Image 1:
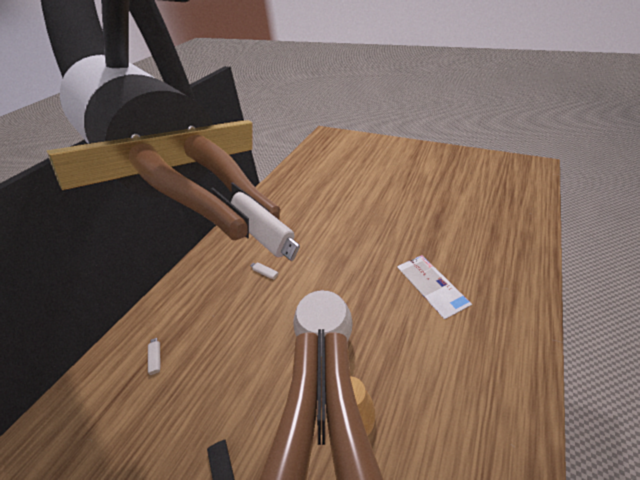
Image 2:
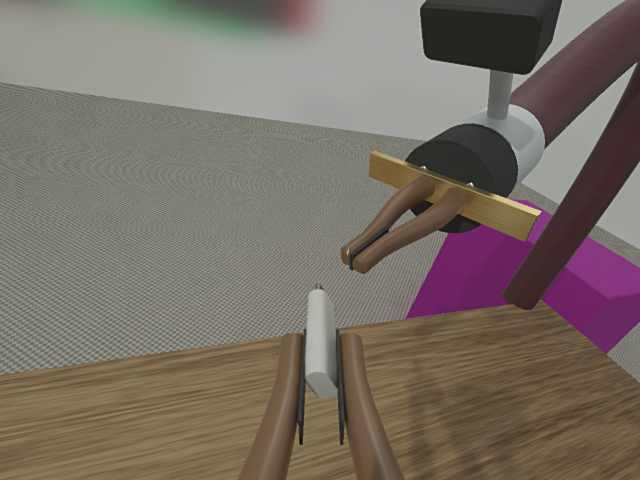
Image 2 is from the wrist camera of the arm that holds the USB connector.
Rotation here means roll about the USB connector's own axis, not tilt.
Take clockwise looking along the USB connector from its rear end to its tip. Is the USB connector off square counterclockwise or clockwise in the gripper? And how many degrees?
Counterclockwise, 26°

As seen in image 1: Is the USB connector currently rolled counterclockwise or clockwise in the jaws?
Clockwise

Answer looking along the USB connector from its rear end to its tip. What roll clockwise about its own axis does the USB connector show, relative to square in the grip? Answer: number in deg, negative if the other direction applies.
-26
